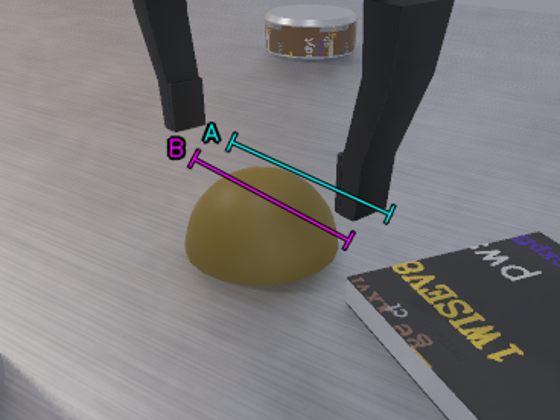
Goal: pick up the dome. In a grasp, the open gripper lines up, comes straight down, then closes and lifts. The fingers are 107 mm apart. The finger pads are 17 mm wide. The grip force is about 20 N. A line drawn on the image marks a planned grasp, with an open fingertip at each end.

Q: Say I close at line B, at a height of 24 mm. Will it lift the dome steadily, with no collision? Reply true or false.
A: false
